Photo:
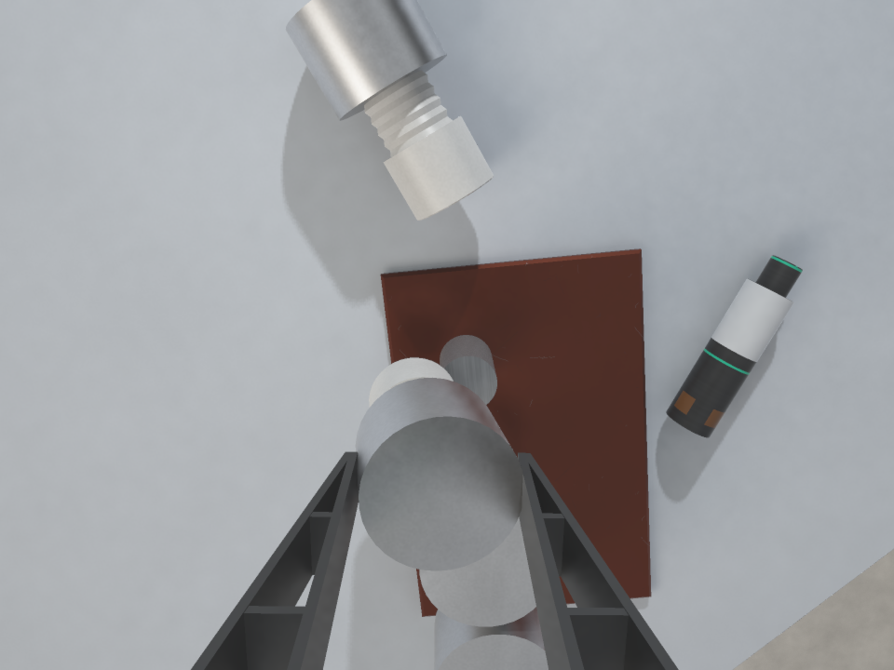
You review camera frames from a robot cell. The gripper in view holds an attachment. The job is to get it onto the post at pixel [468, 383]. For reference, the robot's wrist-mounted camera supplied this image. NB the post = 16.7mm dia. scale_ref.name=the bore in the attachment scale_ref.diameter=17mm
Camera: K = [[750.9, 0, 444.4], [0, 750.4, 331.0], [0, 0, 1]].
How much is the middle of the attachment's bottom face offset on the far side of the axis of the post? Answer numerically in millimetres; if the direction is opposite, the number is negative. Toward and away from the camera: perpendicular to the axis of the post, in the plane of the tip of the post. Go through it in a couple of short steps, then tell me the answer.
Leading end at (413, 400), post at (468, 383)
Gap along the axis ≈ 7.1 mm
Pushed straight on, it lands at (414, 391)
Its miss has a component of 7.7 px to the far side
Scale that way ≈ 3.27 px/mm
Offset = 7.7 / 3.27 = 2.4 mm
=> +2.4
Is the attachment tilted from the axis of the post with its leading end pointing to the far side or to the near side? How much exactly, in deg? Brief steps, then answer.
Leading end at (413, 400)
50 mm back along its center line: (436, 474)
If it were straight, that would be at (405, 481)
The difference has a component of 6.5 px to the near side
At about 4.23 px/mm, that's 6.5 / 4.23 = 1.5 mm
Its rear end leans asin(1.5 / 50) = 2° that way, so its leading end points to the far side
=> 2° to the far side
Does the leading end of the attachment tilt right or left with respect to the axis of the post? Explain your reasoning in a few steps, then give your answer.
Leading end at (413, 400)
50 mm back along its center line: (436, 474)
If it were straight, that would be at (405, 481)
The difference has a component of 30.9 px right
At about 4.64 px/mm, that's 30.9 / 4.64 = 6.7 mm
Its rear end leans asin(6.7 / 50) = 8° that way, so its leading end points left
=> left
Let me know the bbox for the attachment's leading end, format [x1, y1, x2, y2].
[368, 357, 457, 441]
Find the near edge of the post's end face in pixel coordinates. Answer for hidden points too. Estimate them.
(468, 356)
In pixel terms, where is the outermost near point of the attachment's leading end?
(412, 357)
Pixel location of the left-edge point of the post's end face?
(439, 383)
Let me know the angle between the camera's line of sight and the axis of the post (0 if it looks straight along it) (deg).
19
